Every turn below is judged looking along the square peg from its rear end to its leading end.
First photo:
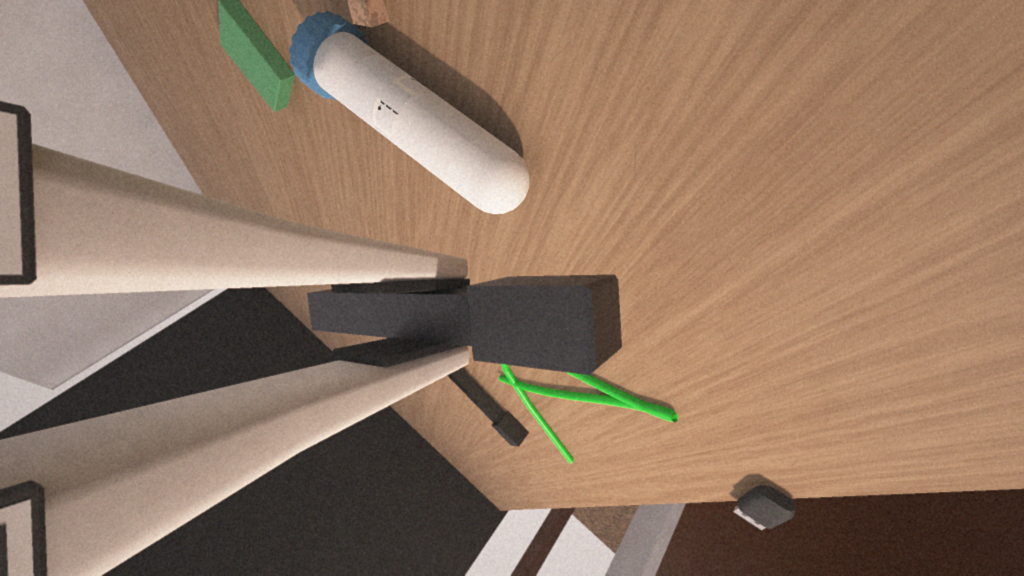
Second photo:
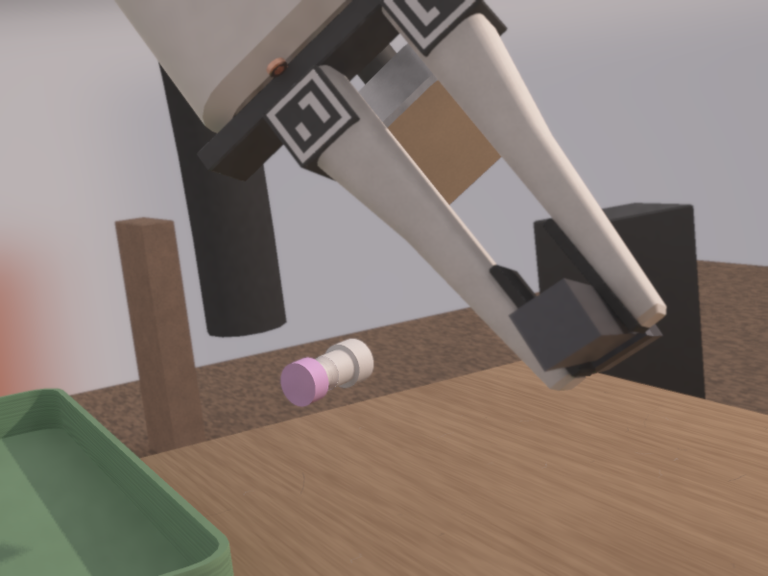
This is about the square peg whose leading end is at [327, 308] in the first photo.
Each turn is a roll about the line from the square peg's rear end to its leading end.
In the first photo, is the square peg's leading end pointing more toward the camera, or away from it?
away
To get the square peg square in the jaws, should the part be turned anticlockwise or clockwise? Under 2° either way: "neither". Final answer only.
clockwise
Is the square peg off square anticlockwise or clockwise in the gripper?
anticlockwise
